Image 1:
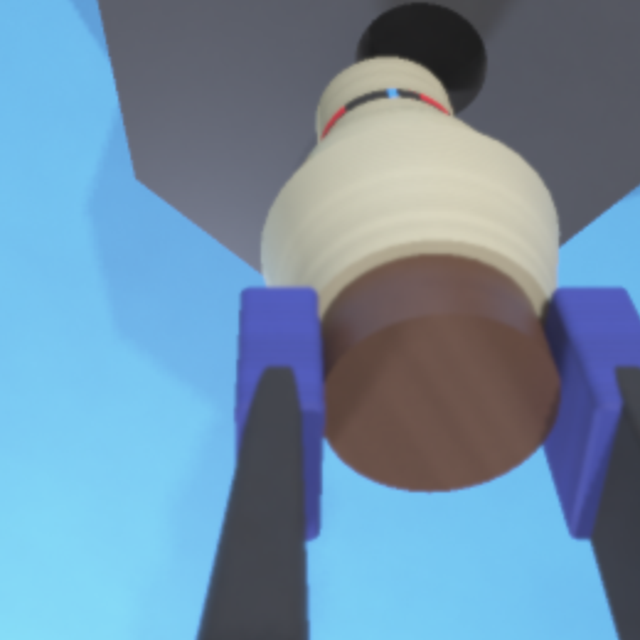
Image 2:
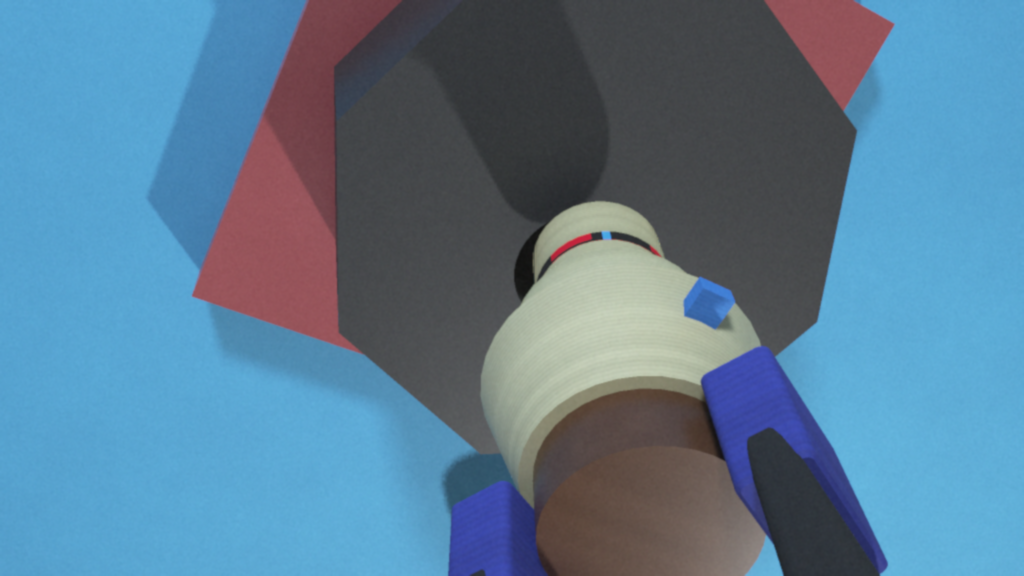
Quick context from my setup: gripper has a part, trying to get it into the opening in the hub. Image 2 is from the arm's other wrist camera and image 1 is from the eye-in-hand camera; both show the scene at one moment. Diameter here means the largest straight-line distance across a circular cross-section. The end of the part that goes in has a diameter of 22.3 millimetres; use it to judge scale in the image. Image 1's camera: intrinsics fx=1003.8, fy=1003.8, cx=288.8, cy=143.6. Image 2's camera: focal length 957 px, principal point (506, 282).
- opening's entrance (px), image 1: (420, 64)
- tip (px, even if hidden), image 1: (382, 115)
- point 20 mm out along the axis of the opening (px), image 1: (411, 117)
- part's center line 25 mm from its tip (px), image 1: (398, 196)
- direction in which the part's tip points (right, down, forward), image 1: [-0.01, -0.49, 0.87]
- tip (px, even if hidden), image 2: (596, 256)
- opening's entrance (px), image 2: (573, 271)
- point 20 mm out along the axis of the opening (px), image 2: (601, 317)
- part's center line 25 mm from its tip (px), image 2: (611, 334)
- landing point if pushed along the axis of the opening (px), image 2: (581, 235)
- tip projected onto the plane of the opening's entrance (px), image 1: (388, 88)
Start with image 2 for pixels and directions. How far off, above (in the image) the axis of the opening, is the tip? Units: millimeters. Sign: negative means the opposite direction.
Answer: 7
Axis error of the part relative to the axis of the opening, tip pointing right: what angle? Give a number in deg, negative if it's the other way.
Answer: 9
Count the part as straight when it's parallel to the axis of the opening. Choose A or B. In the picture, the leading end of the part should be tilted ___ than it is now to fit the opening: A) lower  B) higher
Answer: A
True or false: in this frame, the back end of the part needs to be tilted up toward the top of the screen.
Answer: True
